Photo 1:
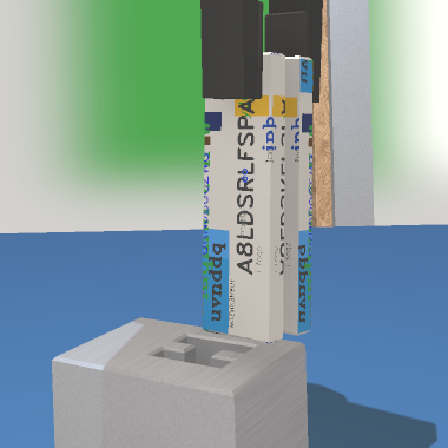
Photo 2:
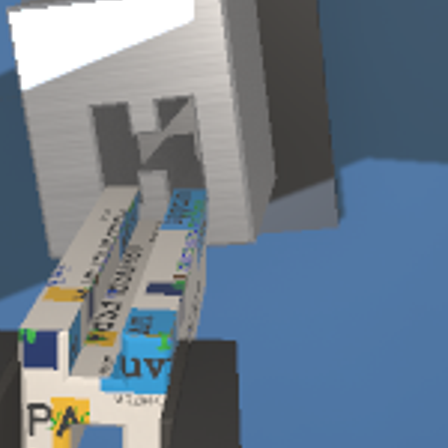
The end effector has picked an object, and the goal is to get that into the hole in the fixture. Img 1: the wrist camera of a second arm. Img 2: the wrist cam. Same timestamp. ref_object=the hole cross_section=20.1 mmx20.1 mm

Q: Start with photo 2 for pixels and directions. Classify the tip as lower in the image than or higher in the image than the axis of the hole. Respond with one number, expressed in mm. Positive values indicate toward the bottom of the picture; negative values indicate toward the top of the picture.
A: 14.6

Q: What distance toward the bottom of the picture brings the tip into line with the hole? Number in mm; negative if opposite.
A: -14.6

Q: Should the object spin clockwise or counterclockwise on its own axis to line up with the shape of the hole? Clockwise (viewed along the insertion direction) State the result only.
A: Counterclockwise

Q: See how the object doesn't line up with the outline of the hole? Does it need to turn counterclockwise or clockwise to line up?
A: counterclockwise

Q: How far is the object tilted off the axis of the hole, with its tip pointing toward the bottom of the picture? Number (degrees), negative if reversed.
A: 0

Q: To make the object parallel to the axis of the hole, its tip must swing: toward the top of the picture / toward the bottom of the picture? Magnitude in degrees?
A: 0 degrees

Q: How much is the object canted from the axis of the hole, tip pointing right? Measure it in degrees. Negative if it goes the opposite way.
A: -5

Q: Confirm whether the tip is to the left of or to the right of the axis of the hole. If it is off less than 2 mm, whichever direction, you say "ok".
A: Right

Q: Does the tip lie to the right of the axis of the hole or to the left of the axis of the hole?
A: Right

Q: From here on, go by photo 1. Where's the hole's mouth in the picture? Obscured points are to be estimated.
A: (202,349)

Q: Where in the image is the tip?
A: (256,331)

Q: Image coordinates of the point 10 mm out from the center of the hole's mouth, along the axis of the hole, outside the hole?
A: (201,311)

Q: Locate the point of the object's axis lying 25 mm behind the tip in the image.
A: (257,231)

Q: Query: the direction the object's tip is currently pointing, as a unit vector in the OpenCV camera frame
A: [-0.02, 1.00, -0.04]

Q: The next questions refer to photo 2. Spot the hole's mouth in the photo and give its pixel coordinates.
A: (148,153)

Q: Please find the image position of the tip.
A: (157,235)

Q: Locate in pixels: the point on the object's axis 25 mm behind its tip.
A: (140,281)

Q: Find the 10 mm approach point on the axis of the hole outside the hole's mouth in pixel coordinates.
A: (137,166)

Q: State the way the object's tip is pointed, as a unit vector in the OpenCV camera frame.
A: [0.06, -0.27, 0.96]

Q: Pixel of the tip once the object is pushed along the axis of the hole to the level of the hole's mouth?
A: (163,225)

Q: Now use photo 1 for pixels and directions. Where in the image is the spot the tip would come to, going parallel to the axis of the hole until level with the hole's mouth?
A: (257,357)

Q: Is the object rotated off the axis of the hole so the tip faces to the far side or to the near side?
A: Near side

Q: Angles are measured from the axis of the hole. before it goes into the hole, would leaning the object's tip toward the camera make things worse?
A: yes
